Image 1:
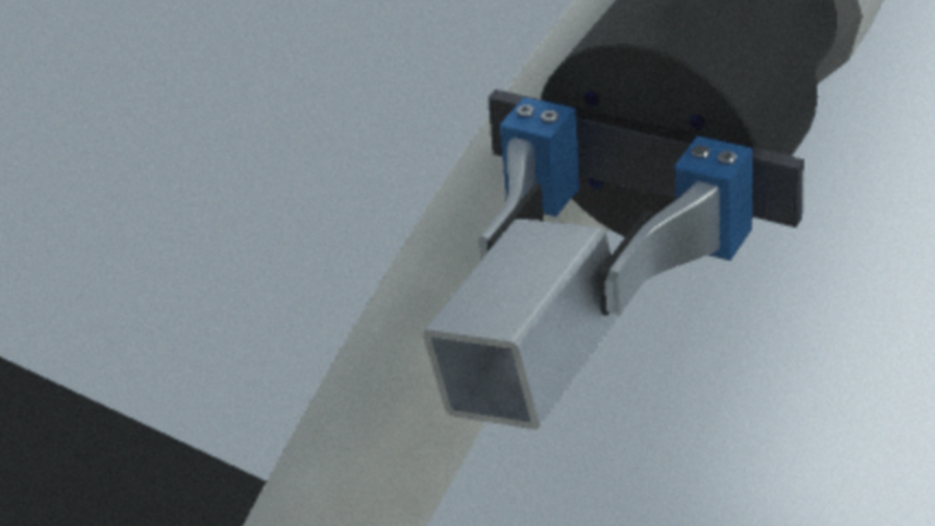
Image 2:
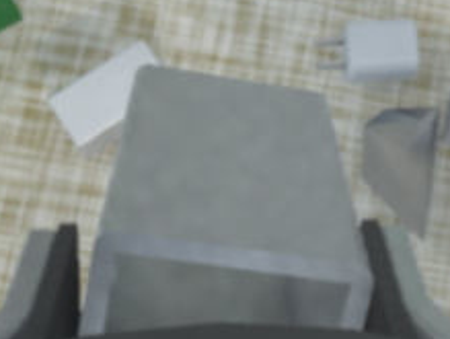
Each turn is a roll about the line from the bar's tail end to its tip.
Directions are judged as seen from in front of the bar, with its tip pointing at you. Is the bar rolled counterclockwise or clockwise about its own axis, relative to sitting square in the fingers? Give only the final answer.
counterclockwise
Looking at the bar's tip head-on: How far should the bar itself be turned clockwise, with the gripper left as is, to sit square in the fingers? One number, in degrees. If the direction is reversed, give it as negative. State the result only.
10
